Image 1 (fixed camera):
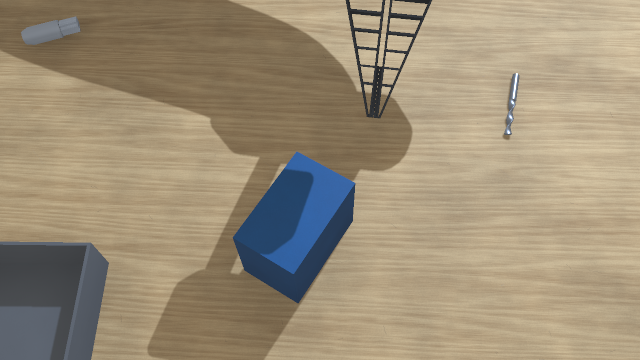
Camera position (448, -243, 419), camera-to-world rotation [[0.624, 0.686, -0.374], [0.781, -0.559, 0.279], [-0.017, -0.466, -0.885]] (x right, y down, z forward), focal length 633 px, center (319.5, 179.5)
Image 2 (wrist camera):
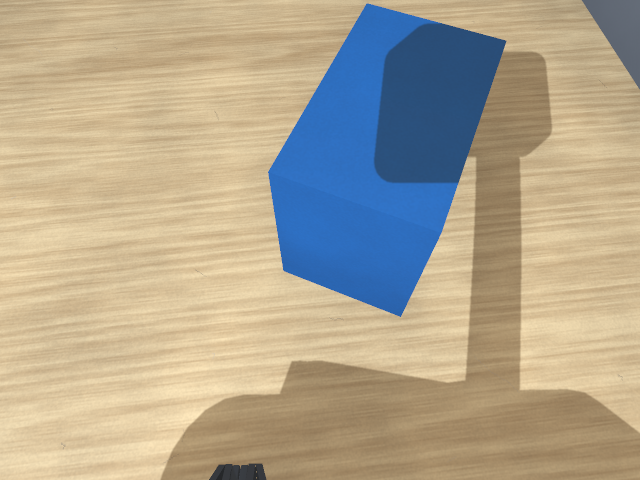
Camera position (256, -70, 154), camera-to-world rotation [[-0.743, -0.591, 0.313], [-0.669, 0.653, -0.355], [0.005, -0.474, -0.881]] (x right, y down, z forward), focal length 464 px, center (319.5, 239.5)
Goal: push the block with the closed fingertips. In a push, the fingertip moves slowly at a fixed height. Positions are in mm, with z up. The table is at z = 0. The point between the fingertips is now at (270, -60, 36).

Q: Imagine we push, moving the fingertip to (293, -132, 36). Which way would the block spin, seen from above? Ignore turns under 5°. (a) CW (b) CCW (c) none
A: c
